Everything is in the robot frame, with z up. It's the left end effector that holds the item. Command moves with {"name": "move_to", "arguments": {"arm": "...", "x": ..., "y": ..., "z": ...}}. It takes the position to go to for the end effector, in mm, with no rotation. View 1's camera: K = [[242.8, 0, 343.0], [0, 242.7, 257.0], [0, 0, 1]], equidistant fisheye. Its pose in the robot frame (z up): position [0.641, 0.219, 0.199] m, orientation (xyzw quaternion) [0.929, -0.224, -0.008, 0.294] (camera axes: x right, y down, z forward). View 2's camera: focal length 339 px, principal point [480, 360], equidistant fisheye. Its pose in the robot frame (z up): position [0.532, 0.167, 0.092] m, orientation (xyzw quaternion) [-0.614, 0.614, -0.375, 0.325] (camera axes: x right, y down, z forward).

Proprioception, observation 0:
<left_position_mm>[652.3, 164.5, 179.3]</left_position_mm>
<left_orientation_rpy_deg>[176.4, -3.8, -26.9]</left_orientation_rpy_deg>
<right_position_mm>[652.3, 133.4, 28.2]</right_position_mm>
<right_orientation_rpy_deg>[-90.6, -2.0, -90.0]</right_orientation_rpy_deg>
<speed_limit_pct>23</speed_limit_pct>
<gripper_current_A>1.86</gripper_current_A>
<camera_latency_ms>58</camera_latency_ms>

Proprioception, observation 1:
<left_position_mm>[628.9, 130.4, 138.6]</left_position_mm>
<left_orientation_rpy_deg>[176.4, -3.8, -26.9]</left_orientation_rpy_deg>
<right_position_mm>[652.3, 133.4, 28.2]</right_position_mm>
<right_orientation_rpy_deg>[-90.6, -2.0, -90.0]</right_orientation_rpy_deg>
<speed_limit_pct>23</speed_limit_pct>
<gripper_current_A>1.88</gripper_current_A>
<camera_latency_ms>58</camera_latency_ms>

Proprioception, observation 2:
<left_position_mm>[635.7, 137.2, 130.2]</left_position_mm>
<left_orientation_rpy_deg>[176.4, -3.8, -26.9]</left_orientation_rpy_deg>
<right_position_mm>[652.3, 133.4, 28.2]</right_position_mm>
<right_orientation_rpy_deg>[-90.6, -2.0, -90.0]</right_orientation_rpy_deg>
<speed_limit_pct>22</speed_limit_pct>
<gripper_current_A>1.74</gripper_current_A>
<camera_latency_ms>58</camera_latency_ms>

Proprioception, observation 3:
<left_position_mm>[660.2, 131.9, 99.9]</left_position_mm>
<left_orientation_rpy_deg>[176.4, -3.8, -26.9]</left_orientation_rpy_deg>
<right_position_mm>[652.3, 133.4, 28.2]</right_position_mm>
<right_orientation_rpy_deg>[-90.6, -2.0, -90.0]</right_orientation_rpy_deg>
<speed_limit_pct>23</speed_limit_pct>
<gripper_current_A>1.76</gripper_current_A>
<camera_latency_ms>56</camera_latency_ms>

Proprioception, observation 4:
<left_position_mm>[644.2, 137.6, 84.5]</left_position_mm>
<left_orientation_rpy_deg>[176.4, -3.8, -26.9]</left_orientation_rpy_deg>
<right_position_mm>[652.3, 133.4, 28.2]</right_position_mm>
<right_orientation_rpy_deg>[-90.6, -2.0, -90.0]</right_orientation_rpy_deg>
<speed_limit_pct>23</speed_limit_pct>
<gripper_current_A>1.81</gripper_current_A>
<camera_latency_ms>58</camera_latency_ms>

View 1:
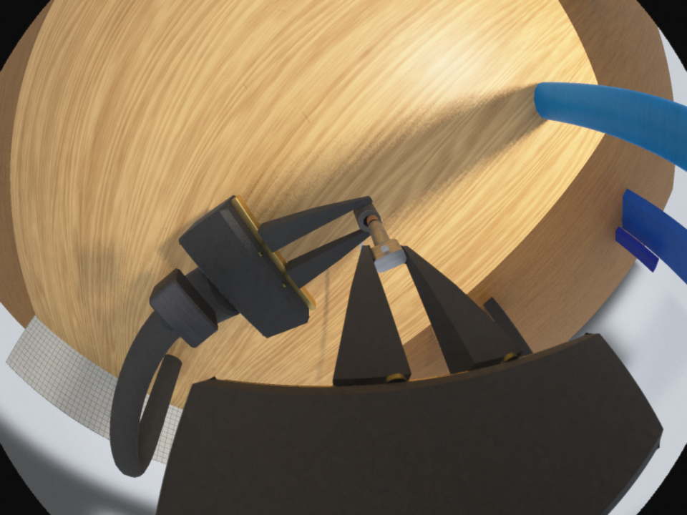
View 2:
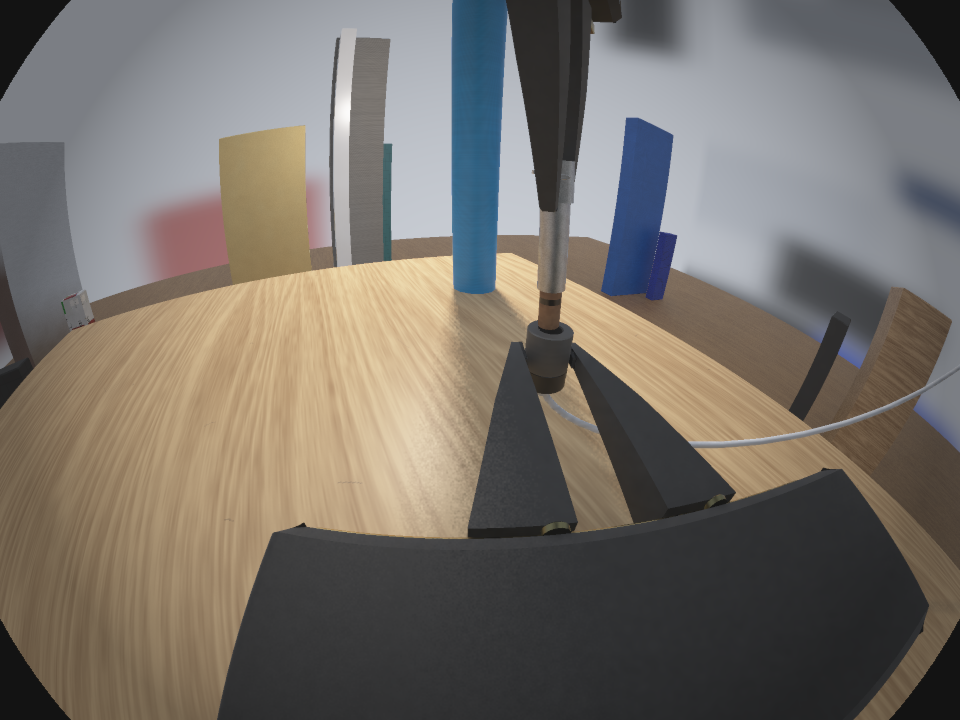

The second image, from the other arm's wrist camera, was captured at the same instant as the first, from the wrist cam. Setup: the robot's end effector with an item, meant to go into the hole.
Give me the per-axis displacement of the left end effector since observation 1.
[15.3, 7.2, -54.1]
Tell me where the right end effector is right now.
[652.3, 133.4, 28.2]
